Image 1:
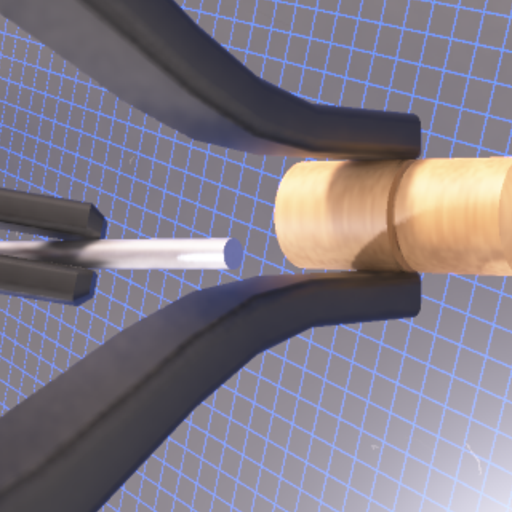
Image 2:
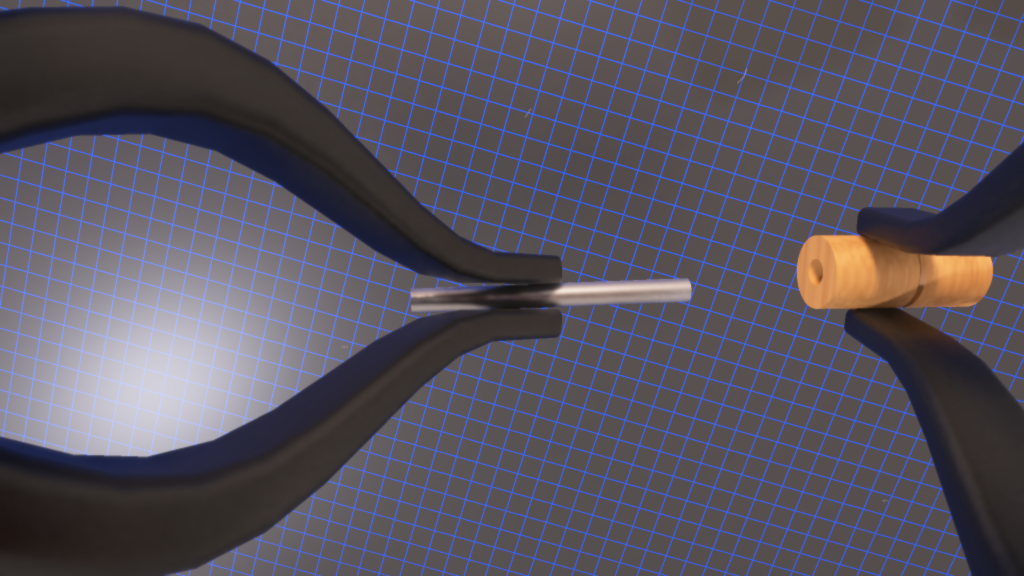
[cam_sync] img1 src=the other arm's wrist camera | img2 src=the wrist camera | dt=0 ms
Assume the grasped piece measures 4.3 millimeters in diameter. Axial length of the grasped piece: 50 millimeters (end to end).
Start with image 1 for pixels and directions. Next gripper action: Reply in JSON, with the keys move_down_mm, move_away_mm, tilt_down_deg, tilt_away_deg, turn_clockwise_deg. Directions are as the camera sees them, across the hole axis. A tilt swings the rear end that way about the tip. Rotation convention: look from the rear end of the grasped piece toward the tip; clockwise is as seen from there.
{"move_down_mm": -5.0, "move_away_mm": -10.1, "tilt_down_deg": -2, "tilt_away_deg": 0, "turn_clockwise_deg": 0}
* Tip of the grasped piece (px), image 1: (233,253)
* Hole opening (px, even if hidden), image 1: (306,214)
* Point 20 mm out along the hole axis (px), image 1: (176,213)
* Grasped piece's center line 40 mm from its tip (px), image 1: (23,254)
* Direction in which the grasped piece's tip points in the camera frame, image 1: [0.84, -0.02, -0.53]
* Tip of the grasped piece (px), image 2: (687,289)
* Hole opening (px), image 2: (815,272)
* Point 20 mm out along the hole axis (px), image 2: (703,273)
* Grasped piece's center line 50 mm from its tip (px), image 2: (411,300)
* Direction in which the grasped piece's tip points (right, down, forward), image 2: [0.99, -0.04, 0.12]
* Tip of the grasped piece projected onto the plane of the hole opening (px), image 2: (784,288)
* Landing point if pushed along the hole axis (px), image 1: (352,257)
